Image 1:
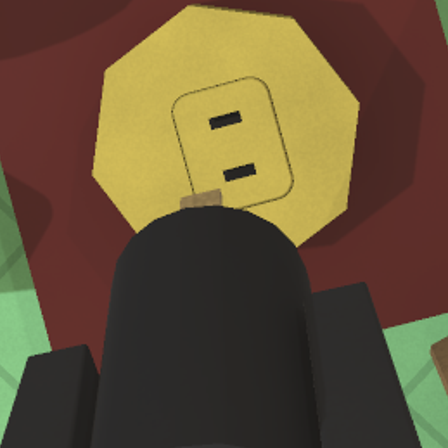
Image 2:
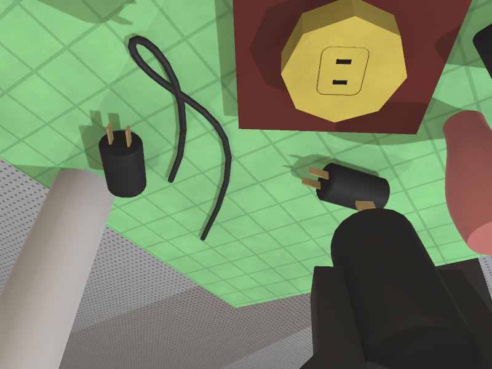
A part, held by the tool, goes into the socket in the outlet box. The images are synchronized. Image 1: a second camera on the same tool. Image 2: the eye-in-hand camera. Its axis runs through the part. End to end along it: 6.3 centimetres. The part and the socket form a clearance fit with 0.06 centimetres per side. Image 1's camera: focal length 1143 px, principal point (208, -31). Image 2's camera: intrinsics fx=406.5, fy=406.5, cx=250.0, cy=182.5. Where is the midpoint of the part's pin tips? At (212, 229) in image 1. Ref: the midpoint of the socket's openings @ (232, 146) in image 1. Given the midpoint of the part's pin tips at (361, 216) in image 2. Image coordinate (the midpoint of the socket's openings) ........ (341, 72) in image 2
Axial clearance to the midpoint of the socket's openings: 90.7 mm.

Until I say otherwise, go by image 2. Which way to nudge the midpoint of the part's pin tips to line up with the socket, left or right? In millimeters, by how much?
0.2 mm right

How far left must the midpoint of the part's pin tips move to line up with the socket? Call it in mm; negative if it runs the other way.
-0.2

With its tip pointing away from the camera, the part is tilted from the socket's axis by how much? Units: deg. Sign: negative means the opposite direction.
20

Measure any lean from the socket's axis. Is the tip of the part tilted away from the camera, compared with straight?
Yes

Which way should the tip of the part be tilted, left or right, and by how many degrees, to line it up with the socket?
Right, 8 degrees
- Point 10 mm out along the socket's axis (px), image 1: (230, 152)
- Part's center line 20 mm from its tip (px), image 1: (212, 309)
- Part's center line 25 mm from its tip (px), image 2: (377, 260)
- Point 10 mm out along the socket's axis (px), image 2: (343, 84)
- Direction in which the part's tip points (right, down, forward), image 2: [0.02, -0.50, 0.87]
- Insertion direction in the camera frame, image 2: [0.06, -0.77, 0.63]
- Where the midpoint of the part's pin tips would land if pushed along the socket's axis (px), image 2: (341, 72)
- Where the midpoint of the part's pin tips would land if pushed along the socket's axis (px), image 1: (232, 145)
